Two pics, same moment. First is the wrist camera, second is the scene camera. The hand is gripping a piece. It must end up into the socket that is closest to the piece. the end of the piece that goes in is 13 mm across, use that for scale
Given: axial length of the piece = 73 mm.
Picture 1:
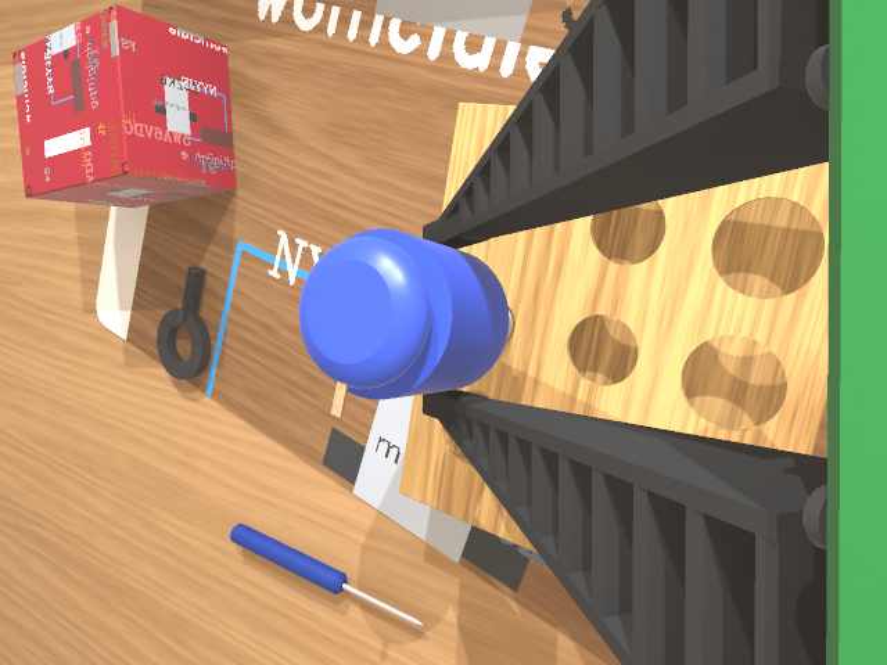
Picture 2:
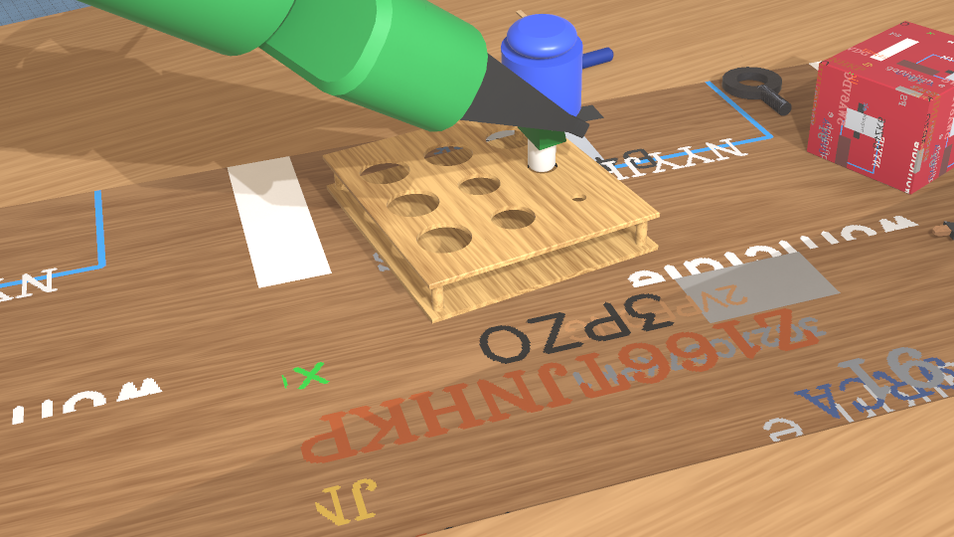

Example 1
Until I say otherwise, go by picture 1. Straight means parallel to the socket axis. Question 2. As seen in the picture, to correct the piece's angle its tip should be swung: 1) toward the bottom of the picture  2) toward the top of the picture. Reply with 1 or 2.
2

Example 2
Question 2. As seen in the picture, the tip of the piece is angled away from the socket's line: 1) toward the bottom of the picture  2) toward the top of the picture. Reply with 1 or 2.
1

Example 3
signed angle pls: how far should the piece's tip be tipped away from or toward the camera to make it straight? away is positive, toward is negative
-5.2°

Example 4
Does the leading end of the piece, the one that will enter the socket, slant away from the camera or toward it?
away

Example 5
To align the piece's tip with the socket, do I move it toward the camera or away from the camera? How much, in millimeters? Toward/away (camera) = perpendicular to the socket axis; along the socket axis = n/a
0 mm
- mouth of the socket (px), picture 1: (493,323)
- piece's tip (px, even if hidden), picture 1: (493,324)
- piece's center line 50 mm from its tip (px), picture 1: (407,316)
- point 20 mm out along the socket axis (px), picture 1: (459,328)
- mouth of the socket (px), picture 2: (542,165)
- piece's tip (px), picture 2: (541,164)
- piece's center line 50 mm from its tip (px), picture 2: (541,72)
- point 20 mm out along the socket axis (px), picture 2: (542,127)
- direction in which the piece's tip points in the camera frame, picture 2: [0.04, 0.75, 0.67]
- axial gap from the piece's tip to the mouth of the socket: 1 mm
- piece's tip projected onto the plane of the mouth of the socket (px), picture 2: (541,166)
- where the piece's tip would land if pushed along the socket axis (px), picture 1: (494,323)

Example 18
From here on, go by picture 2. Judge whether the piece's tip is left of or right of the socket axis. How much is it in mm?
0 mm
